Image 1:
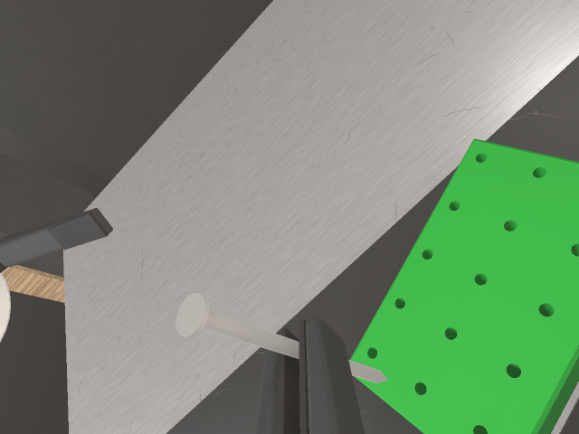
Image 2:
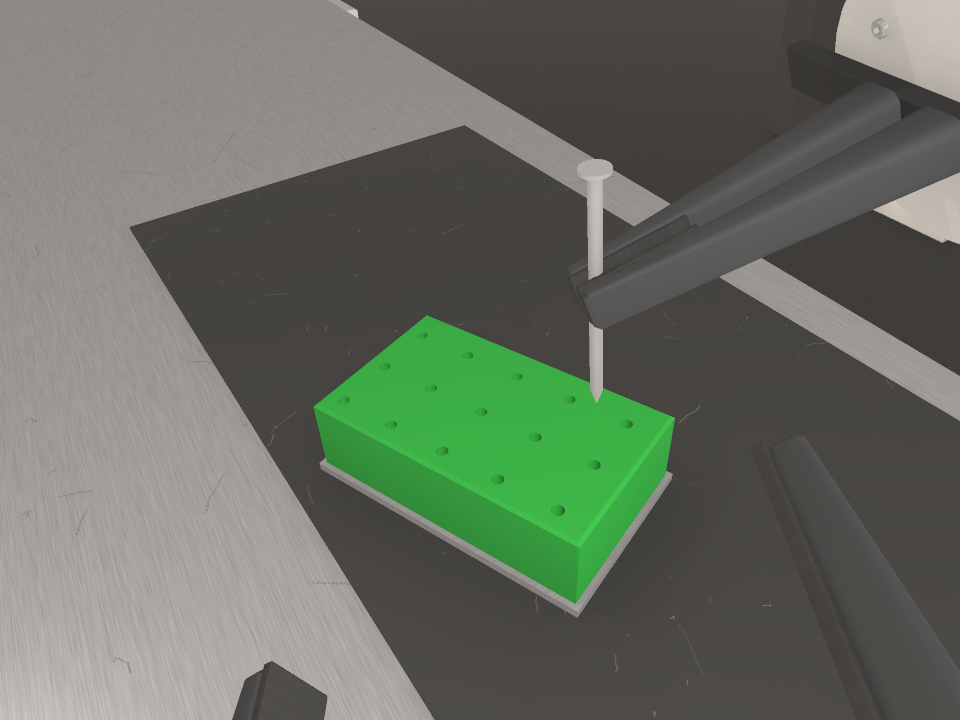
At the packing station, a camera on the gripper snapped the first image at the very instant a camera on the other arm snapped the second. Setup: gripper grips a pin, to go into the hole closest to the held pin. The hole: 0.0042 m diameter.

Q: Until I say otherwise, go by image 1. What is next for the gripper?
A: Tilt the pin's rear end 3° toward the bottom of the picture and 3° to the near side, pivoting on its tip. Move the pin 1 mm toward the bottom of the picture. Then push it straight in.
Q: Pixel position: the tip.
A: (386, 379)
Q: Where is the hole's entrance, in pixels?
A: (420, 388)
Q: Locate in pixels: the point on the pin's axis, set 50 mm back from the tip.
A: (279, 343)
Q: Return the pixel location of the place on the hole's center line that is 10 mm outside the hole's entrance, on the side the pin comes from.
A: (409, 386)
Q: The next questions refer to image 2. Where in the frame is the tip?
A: (596, 402)
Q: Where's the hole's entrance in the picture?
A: (594, 464)
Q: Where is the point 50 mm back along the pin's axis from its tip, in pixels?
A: (595, 259)
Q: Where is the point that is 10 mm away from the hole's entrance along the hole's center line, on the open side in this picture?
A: (595, 442)
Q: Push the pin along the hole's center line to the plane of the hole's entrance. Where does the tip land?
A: (591, 465)
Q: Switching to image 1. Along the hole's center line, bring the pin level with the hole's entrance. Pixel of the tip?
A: (419, 386)
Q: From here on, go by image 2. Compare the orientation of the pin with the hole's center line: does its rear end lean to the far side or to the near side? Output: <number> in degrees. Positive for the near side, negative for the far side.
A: +3
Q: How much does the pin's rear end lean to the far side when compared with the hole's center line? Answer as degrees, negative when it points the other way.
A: -3
